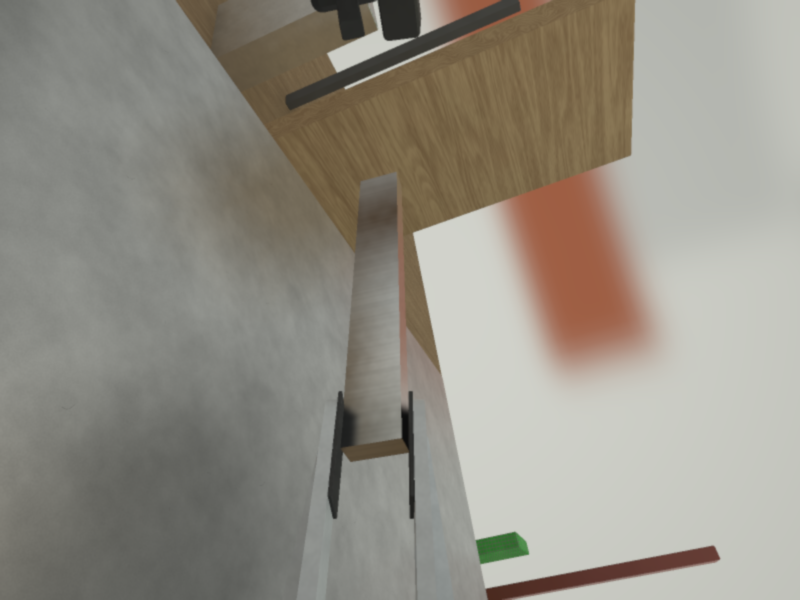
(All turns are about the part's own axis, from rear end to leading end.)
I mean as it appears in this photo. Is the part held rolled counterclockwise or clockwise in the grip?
counterclockwise
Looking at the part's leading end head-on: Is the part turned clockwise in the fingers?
yes
